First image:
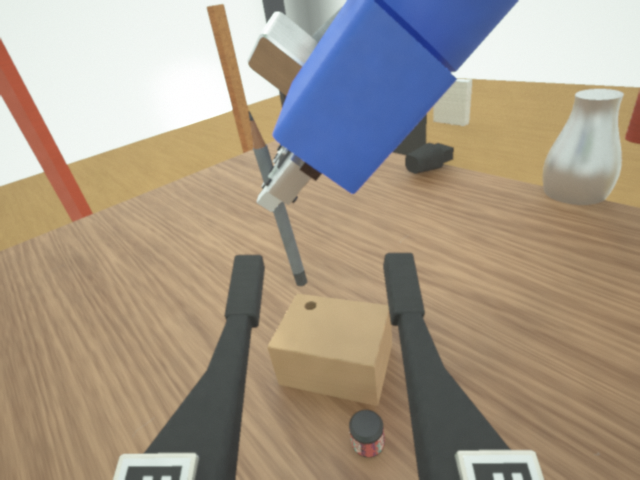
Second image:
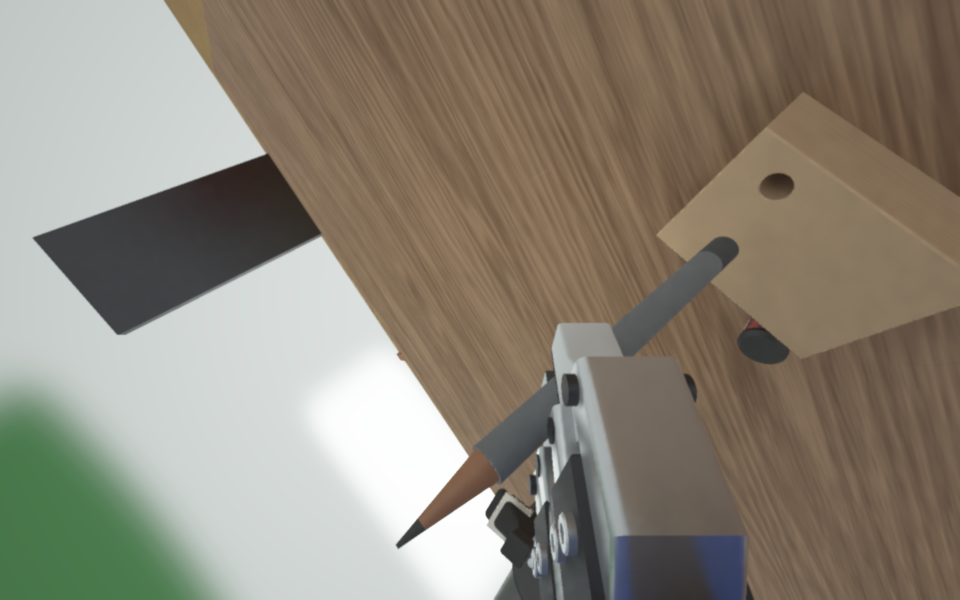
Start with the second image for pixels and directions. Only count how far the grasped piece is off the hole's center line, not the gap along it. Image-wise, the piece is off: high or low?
Low
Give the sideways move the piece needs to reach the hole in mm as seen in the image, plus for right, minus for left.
+1.1 mm
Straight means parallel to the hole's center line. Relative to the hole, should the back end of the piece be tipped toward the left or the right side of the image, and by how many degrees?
Toward the right side, 5 degrees
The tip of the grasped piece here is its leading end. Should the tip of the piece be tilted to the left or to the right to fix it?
The tip should be tilted to the left.
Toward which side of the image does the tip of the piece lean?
Right
